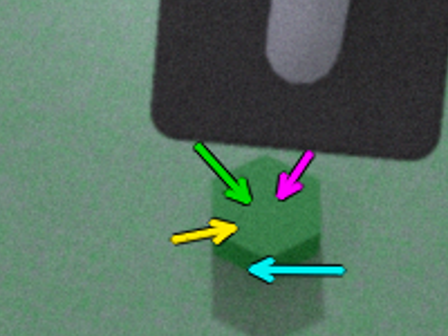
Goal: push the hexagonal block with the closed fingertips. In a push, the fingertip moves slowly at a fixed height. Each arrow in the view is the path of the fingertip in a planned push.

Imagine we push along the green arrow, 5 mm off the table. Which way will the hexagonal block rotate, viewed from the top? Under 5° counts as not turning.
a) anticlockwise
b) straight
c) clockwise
b
